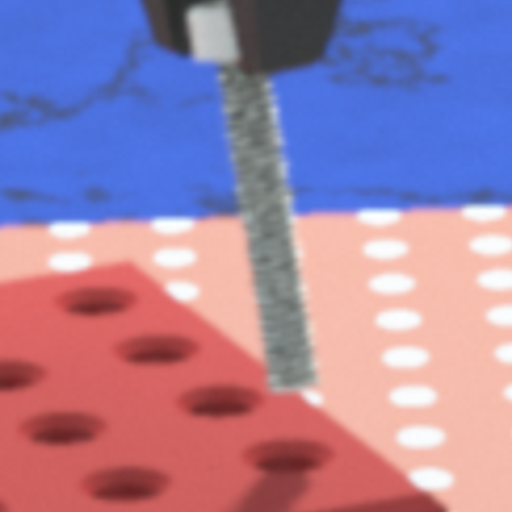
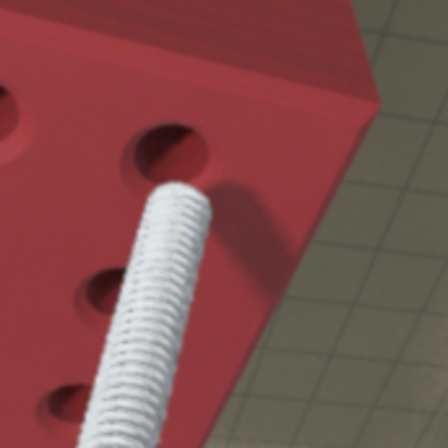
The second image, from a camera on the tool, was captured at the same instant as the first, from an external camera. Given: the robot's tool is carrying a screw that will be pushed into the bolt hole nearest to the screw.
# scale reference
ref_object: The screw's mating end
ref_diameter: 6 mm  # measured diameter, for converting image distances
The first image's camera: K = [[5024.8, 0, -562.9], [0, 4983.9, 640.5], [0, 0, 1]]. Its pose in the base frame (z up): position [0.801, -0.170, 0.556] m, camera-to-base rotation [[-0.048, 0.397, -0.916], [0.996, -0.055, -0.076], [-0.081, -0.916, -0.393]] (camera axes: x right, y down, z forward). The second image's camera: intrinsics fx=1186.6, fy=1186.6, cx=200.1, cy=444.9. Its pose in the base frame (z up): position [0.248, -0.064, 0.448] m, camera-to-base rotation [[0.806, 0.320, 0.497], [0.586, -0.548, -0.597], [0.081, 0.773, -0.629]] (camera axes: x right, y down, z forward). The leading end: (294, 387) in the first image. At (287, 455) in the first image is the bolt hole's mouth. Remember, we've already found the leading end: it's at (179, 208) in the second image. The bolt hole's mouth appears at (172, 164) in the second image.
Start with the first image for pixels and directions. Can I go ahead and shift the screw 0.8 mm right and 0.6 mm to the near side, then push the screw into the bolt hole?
No. That move goes the wrong way. Tilt the screw's rear end 8.1 degrees right and 10.7 degrees to the near side, pivoting on its leading end. Shift the screw 0.8 mm left and 0.6 mm to the near side. Then push it straight in.
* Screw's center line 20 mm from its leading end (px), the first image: (265, 206)
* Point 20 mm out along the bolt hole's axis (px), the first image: (284, 281)
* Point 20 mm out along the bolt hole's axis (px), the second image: (188, 311)
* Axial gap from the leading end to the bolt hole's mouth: 7.7 mm
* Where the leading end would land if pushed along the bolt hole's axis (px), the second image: (173, 156)
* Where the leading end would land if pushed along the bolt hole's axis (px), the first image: (295, 453)
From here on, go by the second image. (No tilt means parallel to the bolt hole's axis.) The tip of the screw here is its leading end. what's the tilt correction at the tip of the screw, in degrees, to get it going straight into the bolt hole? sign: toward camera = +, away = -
+2.0°
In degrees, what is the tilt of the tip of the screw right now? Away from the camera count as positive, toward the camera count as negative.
+2.0°
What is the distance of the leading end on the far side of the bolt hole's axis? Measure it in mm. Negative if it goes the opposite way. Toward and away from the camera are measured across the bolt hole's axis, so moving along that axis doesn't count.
-1.0
